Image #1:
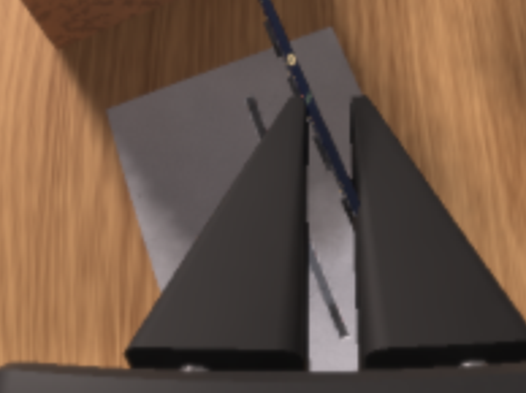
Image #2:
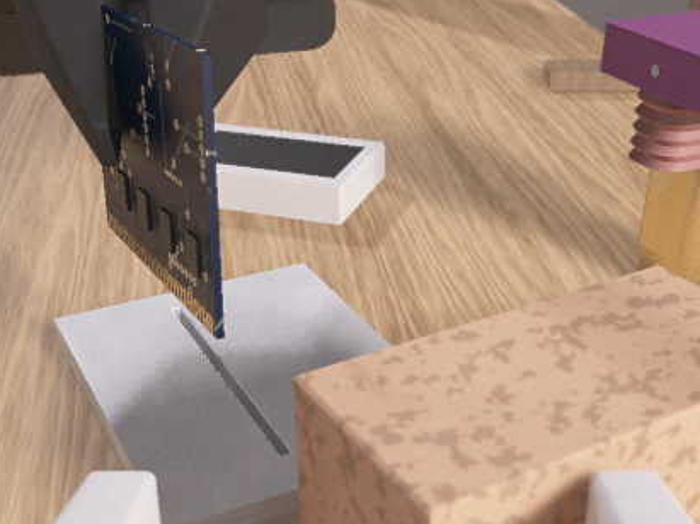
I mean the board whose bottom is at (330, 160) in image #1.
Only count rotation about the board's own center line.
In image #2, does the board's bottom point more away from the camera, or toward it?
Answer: away
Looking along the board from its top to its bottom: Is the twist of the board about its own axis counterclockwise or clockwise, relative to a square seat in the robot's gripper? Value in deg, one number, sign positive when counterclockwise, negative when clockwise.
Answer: 22
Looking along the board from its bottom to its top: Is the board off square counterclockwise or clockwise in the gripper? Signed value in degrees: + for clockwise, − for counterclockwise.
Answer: 22
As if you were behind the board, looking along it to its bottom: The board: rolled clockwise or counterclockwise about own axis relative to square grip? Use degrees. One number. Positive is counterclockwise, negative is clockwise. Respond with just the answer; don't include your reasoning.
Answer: 22
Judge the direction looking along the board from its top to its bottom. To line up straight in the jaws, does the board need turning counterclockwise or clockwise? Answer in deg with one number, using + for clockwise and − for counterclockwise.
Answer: 22
